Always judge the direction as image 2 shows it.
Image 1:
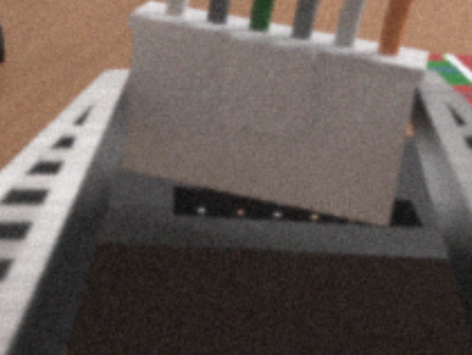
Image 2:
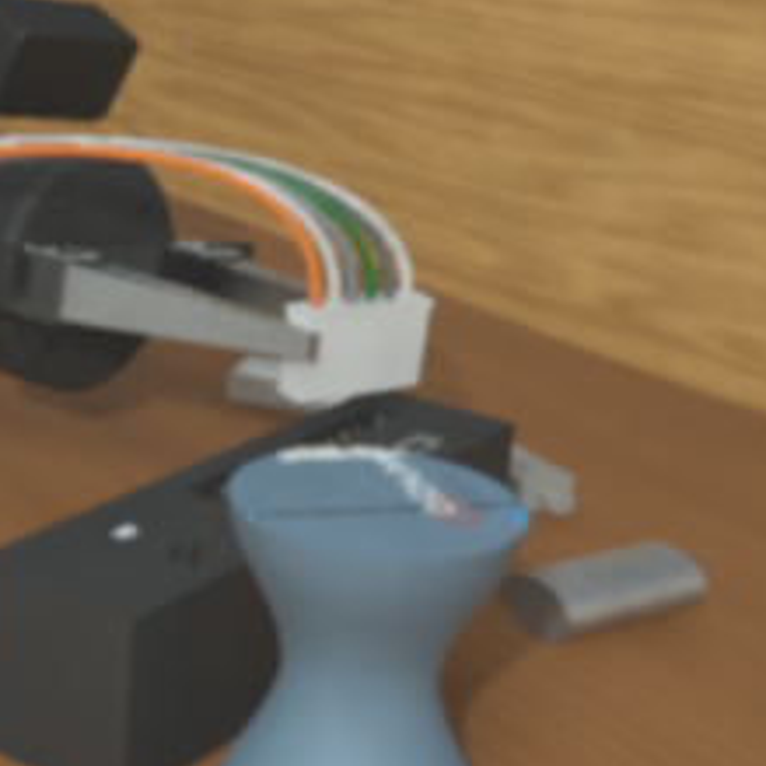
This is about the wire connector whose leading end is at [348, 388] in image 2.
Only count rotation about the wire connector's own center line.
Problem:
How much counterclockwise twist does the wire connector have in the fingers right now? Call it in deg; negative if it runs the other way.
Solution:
-12
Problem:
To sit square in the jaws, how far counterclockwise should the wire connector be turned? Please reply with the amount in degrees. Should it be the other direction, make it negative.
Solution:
12
